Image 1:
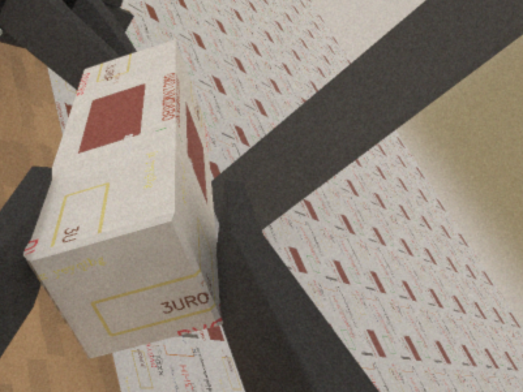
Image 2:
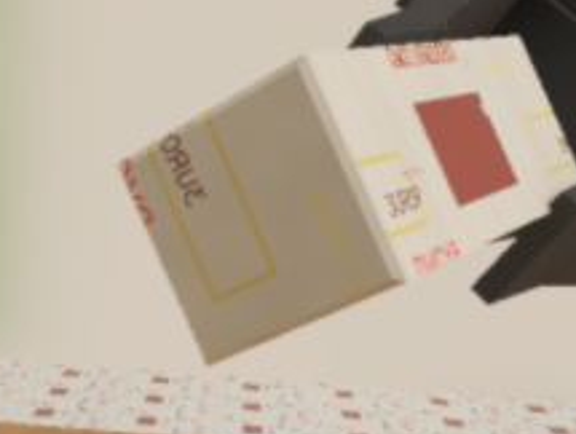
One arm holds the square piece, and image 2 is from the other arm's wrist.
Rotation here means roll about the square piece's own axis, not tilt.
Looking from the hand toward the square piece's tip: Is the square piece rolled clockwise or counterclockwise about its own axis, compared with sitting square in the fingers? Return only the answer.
Counterclockwise
